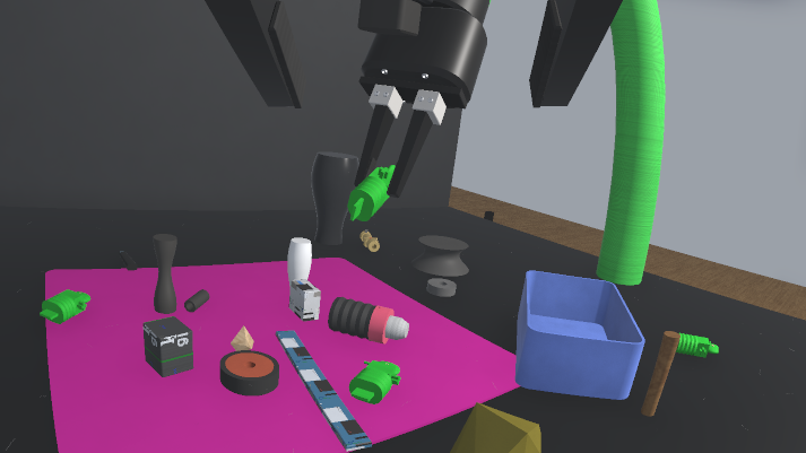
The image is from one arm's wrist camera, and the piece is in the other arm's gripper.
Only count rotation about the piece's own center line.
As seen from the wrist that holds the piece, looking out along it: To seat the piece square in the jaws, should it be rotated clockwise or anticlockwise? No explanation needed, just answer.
Clockwise

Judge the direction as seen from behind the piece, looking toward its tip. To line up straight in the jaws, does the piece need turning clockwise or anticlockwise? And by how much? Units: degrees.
Clockwise, 19.7 degrees
